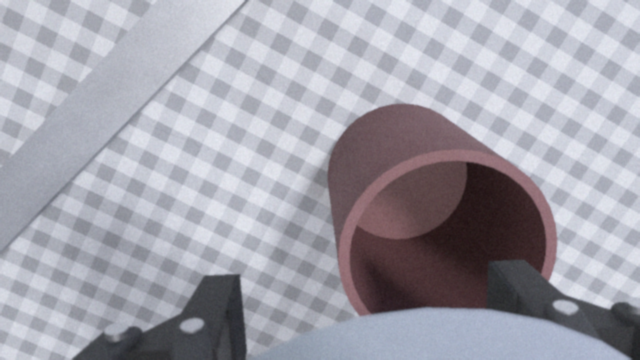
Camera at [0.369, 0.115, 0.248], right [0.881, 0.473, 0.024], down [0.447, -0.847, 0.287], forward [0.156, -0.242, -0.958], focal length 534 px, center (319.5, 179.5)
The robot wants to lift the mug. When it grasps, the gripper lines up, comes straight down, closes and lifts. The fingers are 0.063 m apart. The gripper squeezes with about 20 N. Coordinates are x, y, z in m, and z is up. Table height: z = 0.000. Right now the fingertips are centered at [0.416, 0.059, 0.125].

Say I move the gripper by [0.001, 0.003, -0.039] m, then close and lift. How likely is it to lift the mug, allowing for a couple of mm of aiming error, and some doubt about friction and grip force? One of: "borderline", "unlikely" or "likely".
likely

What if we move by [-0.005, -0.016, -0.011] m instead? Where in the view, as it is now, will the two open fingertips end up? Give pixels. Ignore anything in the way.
[207, 329] and [427, 318]

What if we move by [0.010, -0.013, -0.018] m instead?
[263, 329] and [472, 318]

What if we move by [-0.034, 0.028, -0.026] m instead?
[188, 138] and [410, 128]
